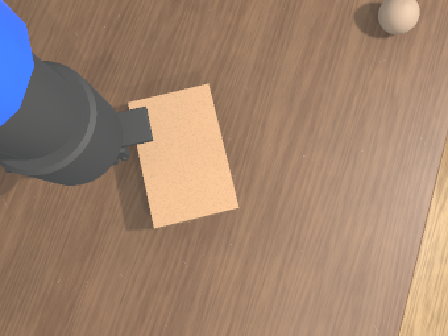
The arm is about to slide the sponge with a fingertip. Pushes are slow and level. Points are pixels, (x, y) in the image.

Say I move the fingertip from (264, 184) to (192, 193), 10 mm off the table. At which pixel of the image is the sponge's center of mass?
(184, 156)

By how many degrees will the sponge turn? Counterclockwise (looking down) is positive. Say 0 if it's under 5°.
-35
